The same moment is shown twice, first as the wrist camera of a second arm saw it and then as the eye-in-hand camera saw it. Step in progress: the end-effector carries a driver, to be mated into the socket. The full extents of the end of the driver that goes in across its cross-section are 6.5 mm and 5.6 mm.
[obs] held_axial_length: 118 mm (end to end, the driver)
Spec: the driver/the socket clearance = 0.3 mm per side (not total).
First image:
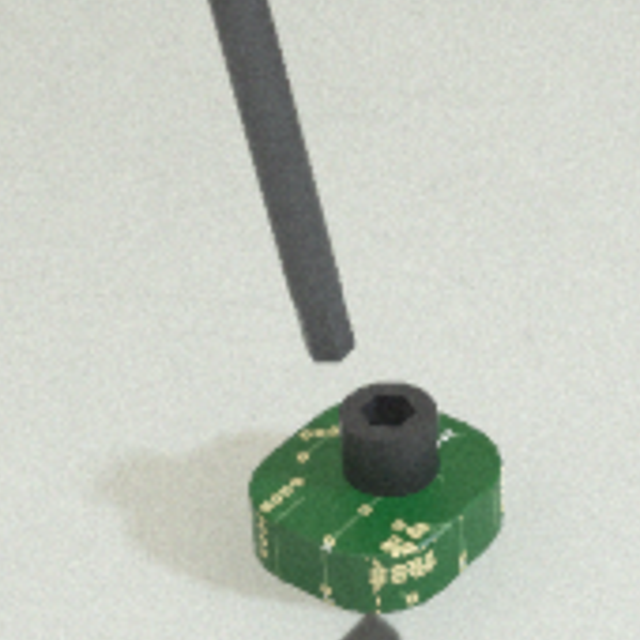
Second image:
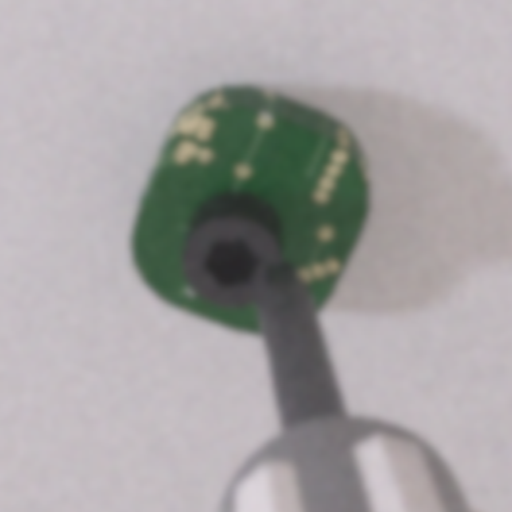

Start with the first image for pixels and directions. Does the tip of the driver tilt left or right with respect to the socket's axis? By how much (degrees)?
8 degrees right

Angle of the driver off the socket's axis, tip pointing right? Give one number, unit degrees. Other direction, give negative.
8

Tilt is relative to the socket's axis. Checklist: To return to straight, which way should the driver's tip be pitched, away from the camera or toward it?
The tip should be pitched 8° toward the camera.

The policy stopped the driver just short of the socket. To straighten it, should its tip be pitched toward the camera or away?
Its tip should be pitched toward the camera.
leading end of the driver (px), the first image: (331, 349)
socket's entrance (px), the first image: (387, 410)
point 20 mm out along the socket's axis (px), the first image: (380, 277)
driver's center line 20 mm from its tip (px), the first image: (298, 227)
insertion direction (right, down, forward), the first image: [0.07, 0.87, 0.49]
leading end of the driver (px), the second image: (280, 285)
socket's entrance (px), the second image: (231, 263)
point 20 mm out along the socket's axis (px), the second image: (222, 337)
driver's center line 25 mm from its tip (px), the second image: (296, 350)
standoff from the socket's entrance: 9.7 mm
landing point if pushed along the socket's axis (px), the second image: (282, 251)
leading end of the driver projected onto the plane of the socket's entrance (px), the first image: (335, 413)

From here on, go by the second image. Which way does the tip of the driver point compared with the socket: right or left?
Left

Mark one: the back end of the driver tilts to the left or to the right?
right
